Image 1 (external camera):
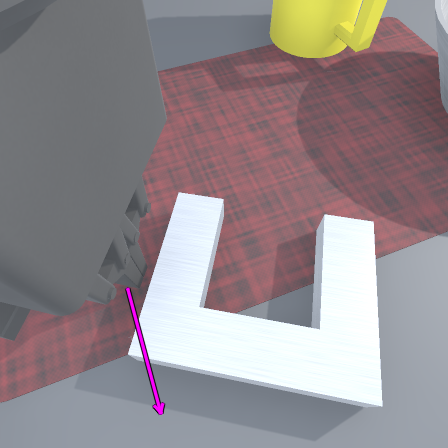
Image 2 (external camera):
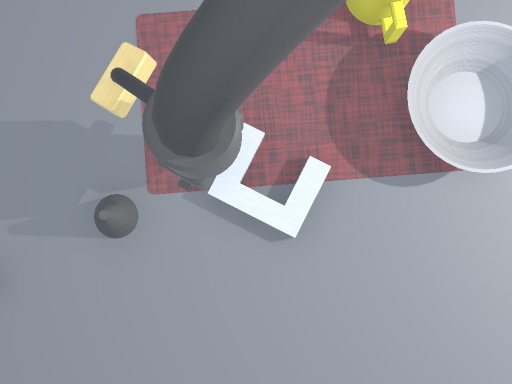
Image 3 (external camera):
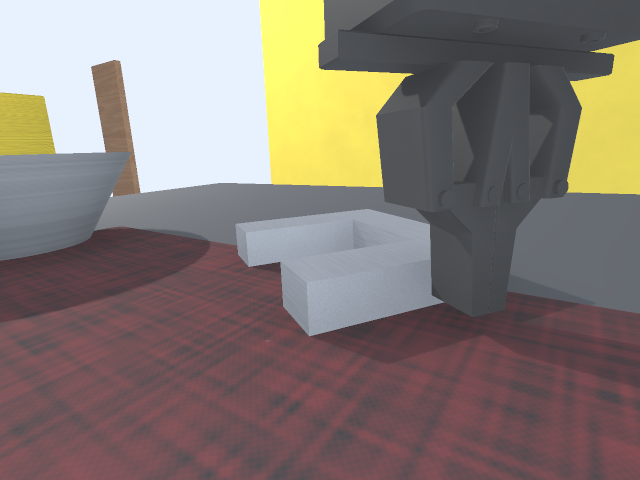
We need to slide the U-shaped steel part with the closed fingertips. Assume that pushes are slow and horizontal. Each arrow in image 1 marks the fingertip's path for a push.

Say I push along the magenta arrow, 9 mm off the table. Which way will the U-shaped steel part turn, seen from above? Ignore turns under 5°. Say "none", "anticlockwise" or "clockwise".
anticlockwise
